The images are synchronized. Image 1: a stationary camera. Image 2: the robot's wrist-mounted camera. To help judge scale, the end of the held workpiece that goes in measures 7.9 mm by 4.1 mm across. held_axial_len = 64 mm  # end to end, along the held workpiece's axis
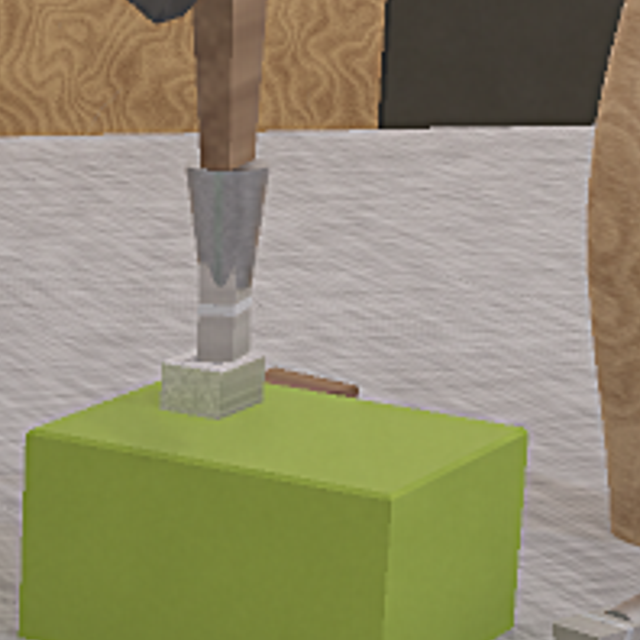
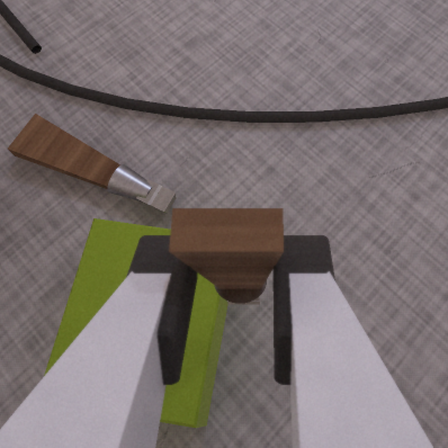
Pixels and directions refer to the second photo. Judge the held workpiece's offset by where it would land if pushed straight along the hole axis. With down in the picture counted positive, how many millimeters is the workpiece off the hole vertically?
-13 mm

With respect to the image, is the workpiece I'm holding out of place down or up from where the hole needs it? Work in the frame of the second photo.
up

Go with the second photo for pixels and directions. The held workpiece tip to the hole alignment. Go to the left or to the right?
left

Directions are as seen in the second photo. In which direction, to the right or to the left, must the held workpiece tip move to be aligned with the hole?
left

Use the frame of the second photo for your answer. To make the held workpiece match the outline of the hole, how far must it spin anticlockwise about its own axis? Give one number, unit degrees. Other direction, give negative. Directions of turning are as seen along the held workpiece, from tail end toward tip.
-8

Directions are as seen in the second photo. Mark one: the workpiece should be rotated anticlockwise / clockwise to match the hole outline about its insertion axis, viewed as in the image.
clockwise

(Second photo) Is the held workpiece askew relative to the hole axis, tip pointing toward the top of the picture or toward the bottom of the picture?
up

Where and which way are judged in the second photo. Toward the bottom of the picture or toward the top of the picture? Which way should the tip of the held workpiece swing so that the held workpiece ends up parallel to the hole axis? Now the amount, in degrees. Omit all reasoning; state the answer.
down, 2°
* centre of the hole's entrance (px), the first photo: [214, 356]
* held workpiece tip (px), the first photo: [225, 356]
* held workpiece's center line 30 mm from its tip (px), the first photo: [228, 97]
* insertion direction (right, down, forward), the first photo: [-0.07, 0.95, 0.30]
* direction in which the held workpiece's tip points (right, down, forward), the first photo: [-0.03, 0.96, 0.29]
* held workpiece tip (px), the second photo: [244, 296]
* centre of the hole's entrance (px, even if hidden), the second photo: [104, 357]
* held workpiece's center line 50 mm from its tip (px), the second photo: [232, 250]
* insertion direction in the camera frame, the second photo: [0.00, 0.48, 0.88]
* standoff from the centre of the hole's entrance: 9 mm
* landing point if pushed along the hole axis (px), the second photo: [245, 302]
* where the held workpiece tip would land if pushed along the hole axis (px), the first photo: [221, 429]

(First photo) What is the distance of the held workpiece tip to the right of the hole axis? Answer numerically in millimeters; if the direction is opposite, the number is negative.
1

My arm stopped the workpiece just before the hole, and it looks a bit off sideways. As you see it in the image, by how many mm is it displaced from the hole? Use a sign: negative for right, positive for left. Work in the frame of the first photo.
-1 mm
